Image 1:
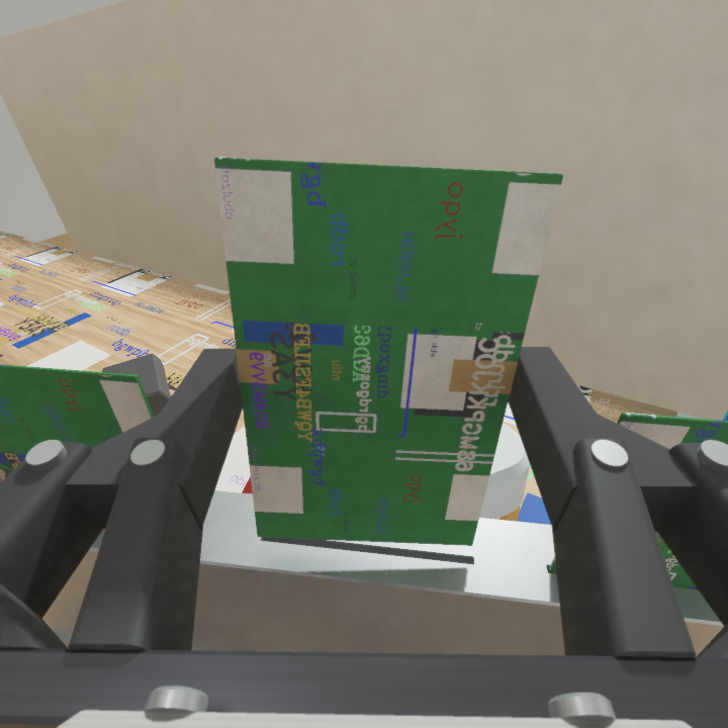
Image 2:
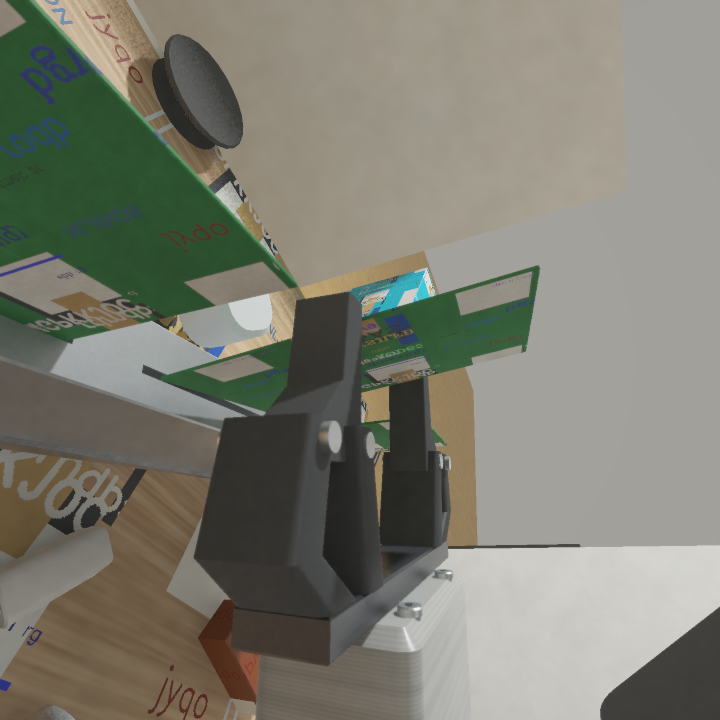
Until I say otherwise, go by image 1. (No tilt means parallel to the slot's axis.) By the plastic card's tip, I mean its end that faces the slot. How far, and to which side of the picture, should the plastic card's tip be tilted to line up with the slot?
2.2° to the right
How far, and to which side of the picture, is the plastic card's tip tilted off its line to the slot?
2.2° to the left
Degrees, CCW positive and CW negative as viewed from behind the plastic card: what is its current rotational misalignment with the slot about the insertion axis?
5.7°
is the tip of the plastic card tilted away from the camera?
no
